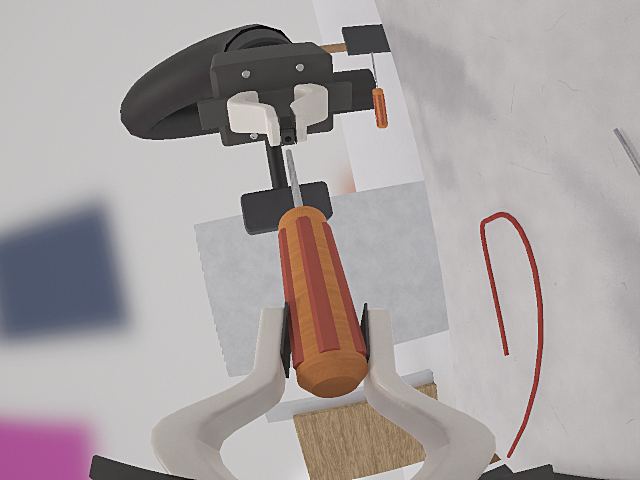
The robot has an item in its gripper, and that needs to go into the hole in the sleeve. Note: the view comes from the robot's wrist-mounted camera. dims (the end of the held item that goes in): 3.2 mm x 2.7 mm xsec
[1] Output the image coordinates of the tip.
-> [288, 151]

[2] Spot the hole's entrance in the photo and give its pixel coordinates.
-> [288, 139]

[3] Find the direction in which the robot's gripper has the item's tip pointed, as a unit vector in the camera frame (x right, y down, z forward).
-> [-0.16, -0.63, 0.76]

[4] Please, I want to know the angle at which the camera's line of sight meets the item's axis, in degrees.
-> 25

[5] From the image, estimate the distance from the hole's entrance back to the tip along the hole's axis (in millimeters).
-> 12

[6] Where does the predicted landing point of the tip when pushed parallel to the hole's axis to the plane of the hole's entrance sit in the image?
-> [286, 141]

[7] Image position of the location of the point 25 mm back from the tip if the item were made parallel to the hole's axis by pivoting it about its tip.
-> [293, 177]

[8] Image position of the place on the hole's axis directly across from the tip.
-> [290, 149]

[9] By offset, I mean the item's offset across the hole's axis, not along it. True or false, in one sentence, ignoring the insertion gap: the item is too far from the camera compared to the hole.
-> True, it is too far from the camera.

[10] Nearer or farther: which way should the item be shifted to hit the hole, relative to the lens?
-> Nearer

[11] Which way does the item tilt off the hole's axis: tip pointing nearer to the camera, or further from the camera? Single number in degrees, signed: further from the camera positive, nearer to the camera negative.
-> 2

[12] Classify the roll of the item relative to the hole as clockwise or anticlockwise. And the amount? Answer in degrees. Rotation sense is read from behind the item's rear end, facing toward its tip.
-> Hard to tell from this view: probably between 43° clockwise and 1° anticlockwise. I'd look again from closer, or from another side.

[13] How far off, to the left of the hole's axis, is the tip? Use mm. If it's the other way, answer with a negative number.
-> 1

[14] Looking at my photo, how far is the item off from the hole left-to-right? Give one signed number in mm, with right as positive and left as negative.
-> -1 mm
